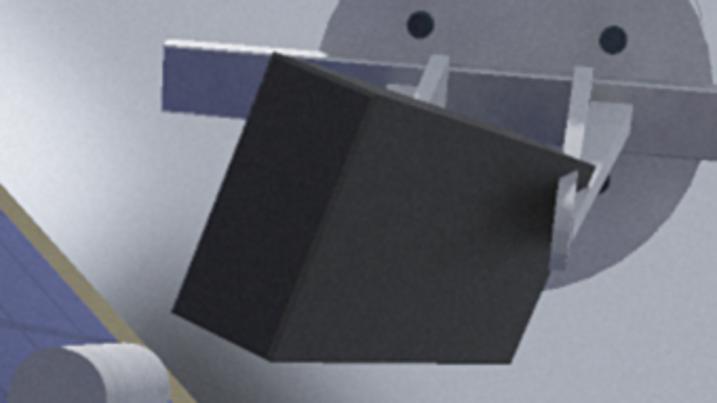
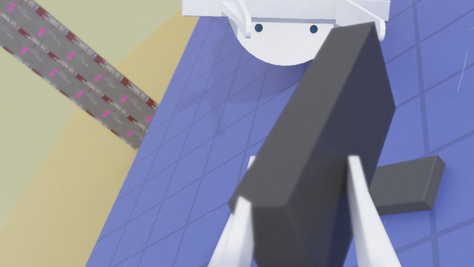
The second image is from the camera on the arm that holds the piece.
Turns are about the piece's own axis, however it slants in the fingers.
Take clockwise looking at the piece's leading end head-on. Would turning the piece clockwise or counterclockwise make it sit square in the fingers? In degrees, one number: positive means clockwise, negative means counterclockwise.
-18

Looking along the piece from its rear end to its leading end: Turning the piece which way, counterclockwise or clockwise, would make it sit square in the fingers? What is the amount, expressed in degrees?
18° clockwise

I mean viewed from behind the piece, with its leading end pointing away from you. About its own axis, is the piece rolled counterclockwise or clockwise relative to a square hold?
counterclockwise

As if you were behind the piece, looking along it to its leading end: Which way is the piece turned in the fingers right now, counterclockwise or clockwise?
counterclockwise
